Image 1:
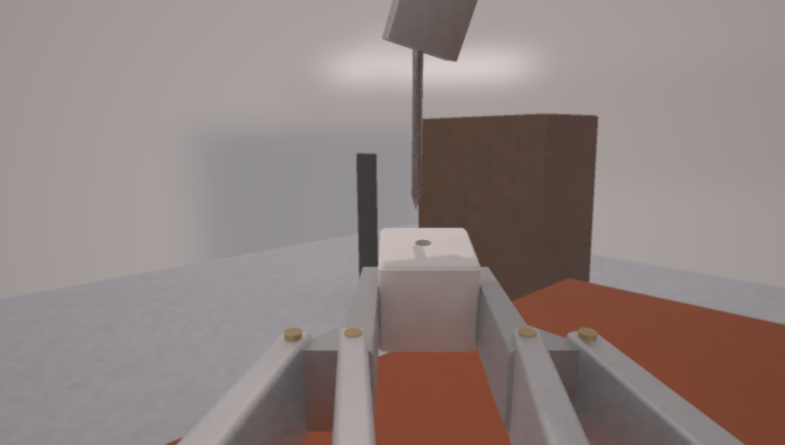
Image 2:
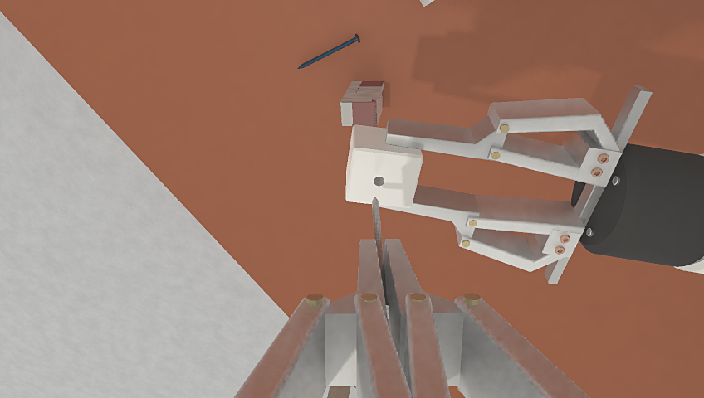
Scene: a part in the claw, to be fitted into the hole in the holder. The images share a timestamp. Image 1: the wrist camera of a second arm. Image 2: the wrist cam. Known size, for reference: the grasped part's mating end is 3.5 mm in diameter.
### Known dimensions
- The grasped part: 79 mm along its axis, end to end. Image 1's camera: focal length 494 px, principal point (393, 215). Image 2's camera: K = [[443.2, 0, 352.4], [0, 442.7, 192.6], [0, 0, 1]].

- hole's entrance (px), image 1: (423, 242)
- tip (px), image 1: (416, 209)
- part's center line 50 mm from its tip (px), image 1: (417, 61)
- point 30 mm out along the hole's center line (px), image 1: (424, 160)
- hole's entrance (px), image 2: (379, 181)
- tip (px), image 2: (374, 196)
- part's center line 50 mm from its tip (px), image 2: (379, 259)
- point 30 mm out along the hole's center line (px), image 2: (382, 212)
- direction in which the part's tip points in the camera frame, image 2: [0.00, -0.52, 0.85]
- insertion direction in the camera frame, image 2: [0.00, -0.52, 0.85]
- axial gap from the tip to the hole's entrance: 11.9 mm
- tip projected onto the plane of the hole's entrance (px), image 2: (373, 185)
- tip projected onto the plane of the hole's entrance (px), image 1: (415, 240)
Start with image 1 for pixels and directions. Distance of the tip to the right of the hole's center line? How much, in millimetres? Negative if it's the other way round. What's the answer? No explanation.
-2.8
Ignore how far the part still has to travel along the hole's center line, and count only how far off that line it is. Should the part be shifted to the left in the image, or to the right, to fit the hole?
It should be shifted to the right.
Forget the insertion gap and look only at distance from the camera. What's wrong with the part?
Too far from the camera.
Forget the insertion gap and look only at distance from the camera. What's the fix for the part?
Move it toward the camera.
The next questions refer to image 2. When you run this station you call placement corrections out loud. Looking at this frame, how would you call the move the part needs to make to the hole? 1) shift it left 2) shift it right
2
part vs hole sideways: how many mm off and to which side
3.0 mm, left
